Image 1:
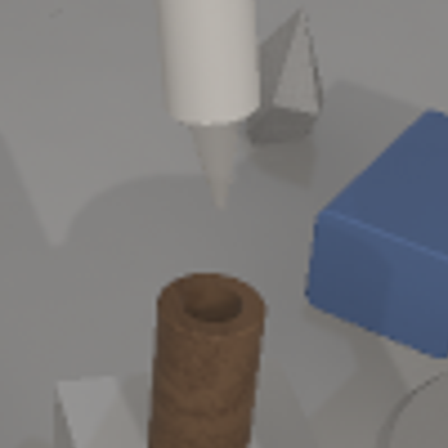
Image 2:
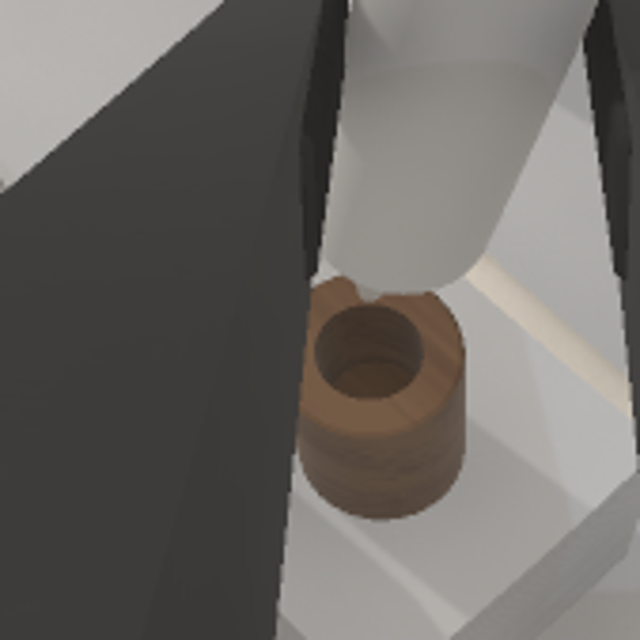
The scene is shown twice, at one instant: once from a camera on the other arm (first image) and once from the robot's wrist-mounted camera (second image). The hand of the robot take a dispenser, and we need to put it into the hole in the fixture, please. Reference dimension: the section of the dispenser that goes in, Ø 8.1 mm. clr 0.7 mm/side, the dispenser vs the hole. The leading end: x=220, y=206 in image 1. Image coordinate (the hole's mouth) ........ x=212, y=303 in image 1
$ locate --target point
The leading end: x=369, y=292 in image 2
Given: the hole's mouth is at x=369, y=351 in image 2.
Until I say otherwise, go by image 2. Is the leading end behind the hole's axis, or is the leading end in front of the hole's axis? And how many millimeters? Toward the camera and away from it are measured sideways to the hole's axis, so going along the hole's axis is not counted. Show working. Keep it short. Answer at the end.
Image 2: leading end at x=369, y=292, hole at x=369, y=351
Image 1: leading end at x=220, y=206, hole at x=212, y=303
Let g be the gap along the axis, d the offset away from image 2's camera, and s the offset to the right in image 2
s ≈ 0.6 mm
In image 2 it looks 4.9 mm out along the axis: 0.35 g + 0.94 d = 4.9
In image 1 it looks 14.2 mm out along the axis: 0.8 g - 0.57 d + 0.19 s = 14.2
Solving: g = 16.9 mm, d = -1.1 mm
So: 1.1 mm in front
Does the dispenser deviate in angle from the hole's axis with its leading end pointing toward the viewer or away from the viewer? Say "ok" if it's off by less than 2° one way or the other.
ok
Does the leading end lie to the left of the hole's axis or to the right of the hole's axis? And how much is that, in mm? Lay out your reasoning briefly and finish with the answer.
Leading end at x=369, y=292, hole at x=369, y=351
Gap along the axis ≈ 16.8 mm
Pushed straight in, it lands at x=377, y=362
Its miss has a component of 7.0 px to the right
Scale that way ≈ 11.65 px/mm
Offset = 7.0 / 11.65 = 0.6 mm
So: 0.6 mm right
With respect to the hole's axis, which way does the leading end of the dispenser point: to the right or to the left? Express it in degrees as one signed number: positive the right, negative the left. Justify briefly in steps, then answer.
Leading end at x=369, y=292
30 mm back along its center line: x=427, y=129
If it were straight, that would be at x=349, y=124
The difference has a component of 76.6 px to the right
At about 15.34 px/mm, that's 76.6 / 15.34 = 5.0 mm
Its top leans asin(5.0 / 30) = 10° that way, so its leading end points to the left
So: -10
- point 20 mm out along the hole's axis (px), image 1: x=223, y=192
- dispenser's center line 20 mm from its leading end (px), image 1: x=210, y=82
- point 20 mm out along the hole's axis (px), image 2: x=357, y=265
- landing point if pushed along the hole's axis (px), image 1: x=211, y=298
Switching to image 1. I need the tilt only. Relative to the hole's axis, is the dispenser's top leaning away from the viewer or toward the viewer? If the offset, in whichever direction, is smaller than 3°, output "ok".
away
